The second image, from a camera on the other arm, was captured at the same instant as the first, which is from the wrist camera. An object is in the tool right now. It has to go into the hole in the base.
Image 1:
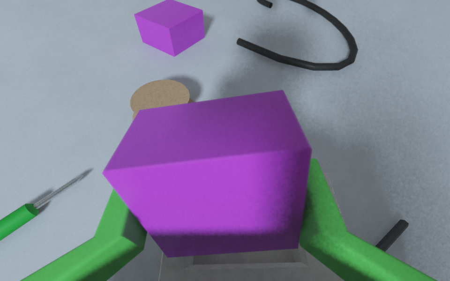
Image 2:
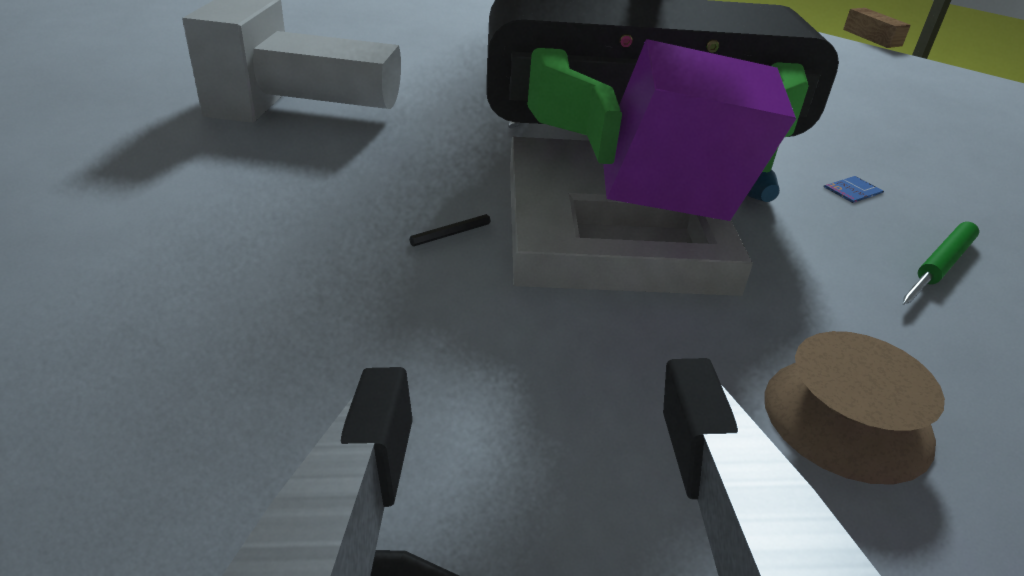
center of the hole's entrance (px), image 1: (243, 227)
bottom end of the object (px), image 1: (230, 218)
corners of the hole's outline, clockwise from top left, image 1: (193, 198), (289, 196), (303, 261), (189, 264)
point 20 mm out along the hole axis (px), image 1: (247, 213)
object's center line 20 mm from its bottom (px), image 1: (222, 187)
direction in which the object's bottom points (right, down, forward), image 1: [0.15, 0.76, 0.63]
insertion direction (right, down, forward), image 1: [0.00, 0.60, 0.80]
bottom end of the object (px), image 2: (664, 184)
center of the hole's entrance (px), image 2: (640, 217)
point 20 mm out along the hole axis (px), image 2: (649, 170)
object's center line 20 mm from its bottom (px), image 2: (686, 142)
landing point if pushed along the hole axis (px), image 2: (657, 218)
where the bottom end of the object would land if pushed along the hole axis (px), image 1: (229, 227)
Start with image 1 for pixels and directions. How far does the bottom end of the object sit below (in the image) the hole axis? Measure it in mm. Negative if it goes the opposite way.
0
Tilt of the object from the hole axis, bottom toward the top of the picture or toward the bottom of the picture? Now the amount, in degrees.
14° down
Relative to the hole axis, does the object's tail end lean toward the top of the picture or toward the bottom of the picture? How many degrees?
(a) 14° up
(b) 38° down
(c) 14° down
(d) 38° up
a
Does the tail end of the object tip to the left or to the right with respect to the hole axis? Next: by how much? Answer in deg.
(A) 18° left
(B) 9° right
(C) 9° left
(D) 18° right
C
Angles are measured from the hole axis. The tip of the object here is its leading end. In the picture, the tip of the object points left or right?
right
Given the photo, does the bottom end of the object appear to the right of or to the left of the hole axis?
left
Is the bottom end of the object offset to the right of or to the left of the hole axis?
left
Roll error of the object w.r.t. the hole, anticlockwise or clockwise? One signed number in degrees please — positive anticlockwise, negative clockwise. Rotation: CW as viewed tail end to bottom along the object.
0
